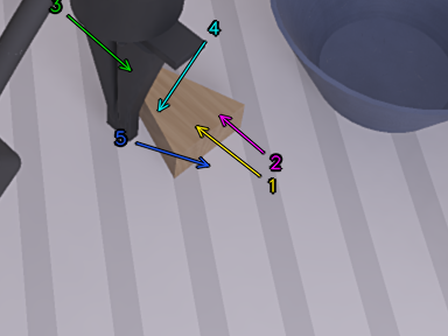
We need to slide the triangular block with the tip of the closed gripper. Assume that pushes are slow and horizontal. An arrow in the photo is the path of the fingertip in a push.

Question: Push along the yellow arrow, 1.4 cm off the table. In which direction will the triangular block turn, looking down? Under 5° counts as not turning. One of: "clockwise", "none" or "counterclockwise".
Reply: none
